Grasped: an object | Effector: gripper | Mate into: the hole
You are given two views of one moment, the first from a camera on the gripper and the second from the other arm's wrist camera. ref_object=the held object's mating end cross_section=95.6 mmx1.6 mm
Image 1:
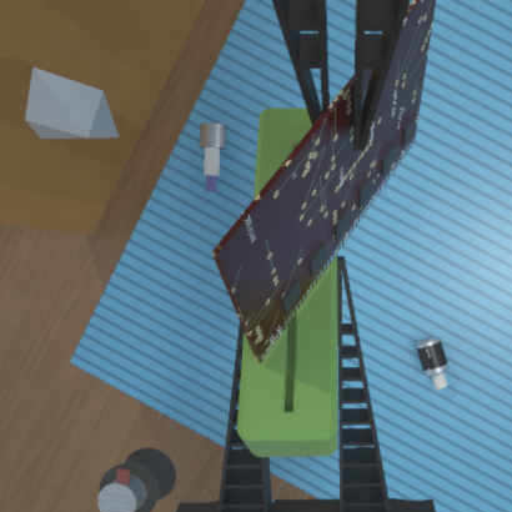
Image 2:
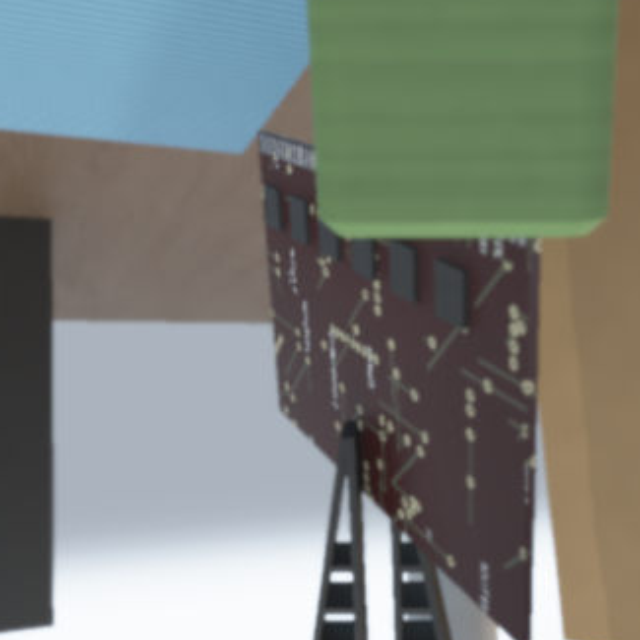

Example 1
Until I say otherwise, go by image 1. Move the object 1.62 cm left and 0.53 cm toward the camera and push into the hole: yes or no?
No. Turn the object 31° counterclockwise, as seen from its back end. Then make that move, and push it straight in.
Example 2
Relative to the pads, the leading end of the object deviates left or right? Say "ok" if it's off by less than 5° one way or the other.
ok
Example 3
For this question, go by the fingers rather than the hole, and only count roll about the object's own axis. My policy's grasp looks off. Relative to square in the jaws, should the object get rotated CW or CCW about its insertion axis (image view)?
CCW
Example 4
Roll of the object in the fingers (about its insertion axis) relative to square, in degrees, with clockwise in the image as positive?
31°
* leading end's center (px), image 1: (342, 242)
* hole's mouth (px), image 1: (293, 263)
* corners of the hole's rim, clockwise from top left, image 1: (294, 148), (301, 148), (293, 405), (284, 405)
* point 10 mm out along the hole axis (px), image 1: (291, 247)
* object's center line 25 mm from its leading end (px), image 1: (342, 194)
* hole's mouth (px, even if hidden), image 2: (460, 153)
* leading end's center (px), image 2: (362, 161)
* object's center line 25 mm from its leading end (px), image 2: (368, 309)
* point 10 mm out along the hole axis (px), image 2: (460, 217)
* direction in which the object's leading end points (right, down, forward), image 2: [-0.01, -0.95, -0.33]
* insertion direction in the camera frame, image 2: [-0.01, -0.95, -0.33]
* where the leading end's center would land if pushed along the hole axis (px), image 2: (361, 147)
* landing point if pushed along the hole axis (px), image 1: (342, 245)
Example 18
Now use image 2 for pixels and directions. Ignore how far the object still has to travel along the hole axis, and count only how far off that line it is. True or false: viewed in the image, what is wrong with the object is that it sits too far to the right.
False
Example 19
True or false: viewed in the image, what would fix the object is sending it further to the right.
True
